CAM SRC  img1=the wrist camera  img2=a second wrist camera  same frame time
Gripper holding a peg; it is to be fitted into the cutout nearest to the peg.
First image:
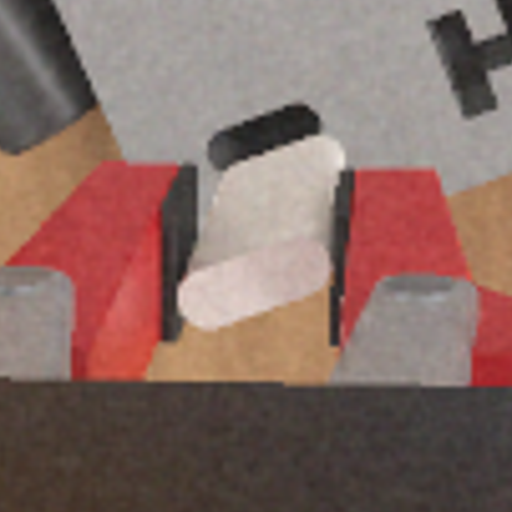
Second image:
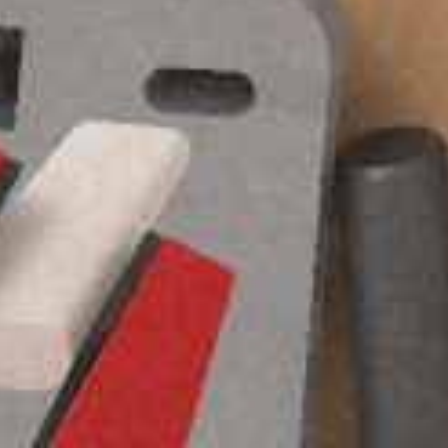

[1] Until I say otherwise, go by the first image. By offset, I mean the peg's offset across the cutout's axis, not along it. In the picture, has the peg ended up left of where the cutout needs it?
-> No

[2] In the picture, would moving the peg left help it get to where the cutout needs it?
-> Yes

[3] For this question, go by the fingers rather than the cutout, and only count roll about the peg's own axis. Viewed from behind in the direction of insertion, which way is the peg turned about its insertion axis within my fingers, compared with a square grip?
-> Anticlockwise

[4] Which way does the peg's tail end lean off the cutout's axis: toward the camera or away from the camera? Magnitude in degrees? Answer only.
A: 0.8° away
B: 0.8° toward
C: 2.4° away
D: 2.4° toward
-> D

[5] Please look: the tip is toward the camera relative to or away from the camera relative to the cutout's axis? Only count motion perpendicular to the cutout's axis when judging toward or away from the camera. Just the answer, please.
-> Toward
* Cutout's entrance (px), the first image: (264, 139)
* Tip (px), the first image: (282, 172)
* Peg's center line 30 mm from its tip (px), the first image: (259, 264)
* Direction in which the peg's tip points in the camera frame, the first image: [-0.02, -0.19, 0.98]
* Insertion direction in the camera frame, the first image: [-0.02, -0.23, 0.97]
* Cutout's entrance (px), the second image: (199, 92)
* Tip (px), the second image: (129, 148)
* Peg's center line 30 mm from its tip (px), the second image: (13, 315)
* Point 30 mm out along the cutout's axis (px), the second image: (125, 208)
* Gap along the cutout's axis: 1.68 cm
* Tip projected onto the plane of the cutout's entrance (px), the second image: (170, 90)
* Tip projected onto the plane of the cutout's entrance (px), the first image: (293, 127)

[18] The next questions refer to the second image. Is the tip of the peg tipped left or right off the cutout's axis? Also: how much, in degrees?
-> Right, 1.1°

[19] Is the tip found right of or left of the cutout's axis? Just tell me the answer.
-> Left

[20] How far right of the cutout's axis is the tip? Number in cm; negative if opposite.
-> -0.34
